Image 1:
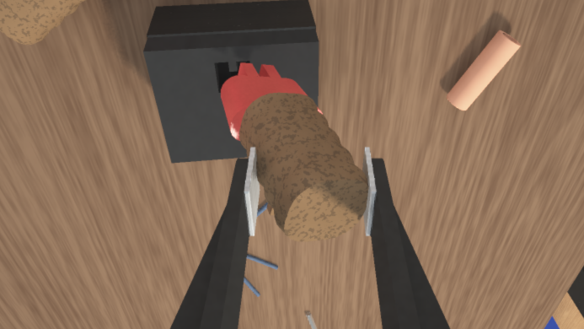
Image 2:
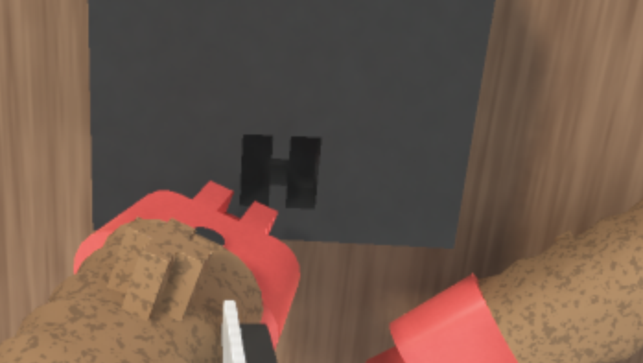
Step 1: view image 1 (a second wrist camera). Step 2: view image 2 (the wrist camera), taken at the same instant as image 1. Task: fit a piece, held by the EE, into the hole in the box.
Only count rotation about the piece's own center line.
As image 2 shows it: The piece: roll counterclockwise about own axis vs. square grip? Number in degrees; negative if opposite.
-17

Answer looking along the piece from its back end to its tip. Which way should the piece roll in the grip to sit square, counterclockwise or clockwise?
Counterclockwise

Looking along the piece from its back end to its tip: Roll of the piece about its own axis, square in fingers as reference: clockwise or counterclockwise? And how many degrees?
Clockwise, 17°

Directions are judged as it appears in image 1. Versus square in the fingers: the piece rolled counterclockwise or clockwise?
Clockwise
